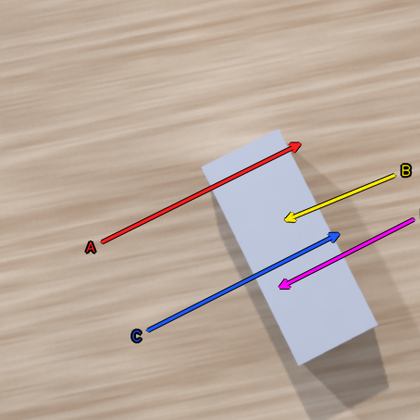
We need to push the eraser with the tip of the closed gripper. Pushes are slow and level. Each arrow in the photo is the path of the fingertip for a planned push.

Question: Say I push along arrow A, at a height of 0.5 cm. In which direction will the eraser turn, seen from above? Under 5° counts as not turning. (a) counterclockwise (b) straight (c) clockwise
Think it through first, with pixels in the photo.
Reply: The push goes from [102, 241] to [298, 144].
In the photo, it goes mostly right.
The center of mass is at [288, 245].
The push's line passes above the center of mass.
Pushing right, above the center of mass, turns it clockwise.
Answer: c
